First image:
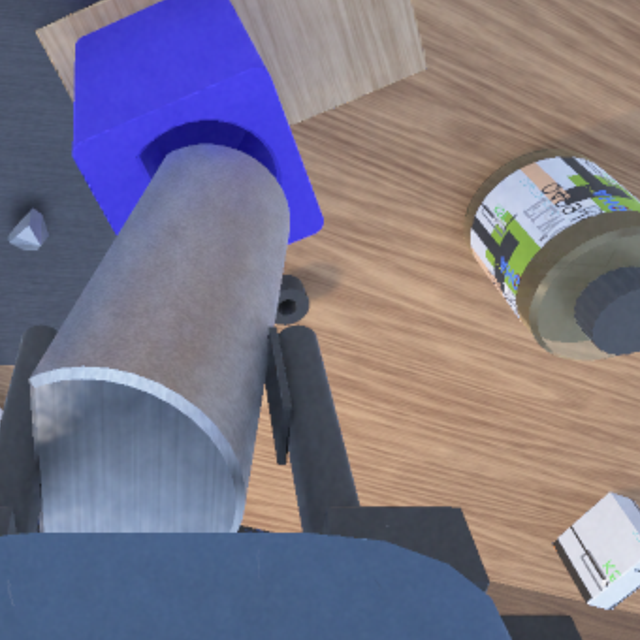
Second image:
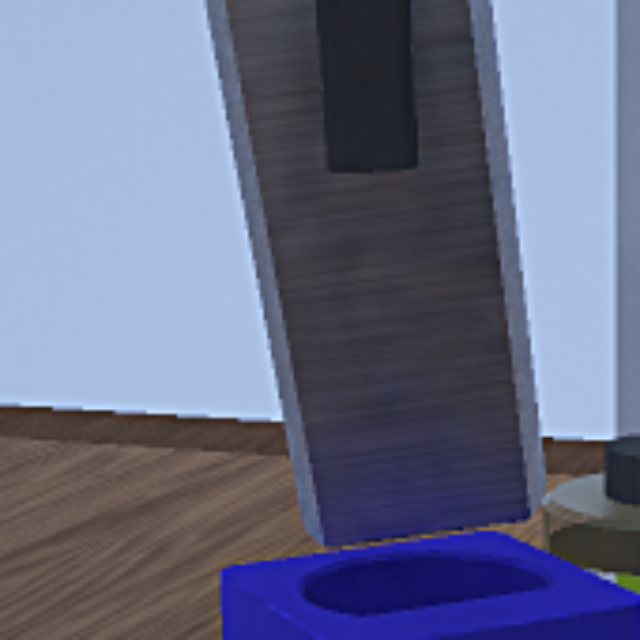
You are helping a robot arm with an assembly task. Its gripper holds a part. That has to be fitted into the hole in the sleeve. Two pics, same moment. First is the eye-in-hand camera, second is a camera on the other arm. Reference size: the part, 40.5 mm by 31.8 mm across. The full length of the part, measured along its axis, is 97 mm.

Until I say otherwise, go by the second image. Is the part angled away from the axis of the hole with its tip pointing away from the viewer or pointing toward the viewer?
away
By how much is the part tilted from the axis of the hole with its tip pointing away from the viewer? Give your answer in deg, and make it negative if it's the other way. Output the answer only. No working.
17
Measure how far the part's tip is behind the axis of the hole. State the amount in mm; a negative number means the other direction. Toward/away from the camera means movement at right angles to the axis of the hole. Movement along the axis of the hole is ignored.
0.0
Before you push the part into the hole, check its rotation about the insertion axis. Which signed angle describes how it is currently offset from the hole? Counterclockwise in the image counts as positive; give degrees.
-24°
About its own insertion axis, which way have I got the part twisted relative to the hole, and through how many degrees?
Clockwise, through 24 degrees.
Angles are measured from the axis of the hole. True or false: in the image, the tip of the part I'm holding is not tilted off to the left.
True
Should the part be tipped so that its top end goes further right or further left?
right
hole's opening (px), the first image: (203, 190)
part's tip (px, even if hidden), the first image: (210, 217)
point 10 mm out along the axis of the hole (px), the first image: (208, 209)
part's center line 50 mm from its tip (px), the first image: (171, 319)
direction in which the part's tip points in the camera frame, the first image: [0.20, -0.41, 0.89]
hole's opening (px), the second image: (426, 583)
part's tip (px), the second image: (424, 502)
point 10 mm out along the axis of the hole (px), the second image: (424, 524)
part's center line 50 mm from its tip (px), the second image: (382, 220)
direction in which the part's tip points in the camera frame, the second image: [0.11, 0.84, 0.54]
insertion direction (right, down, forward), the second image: [0.01, 0.97, 0.26]
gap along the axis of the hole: 13.8 mm
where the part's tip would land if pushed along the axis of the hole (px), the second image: (426, 583)
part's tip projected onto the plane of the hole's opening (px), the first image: (203, 191)
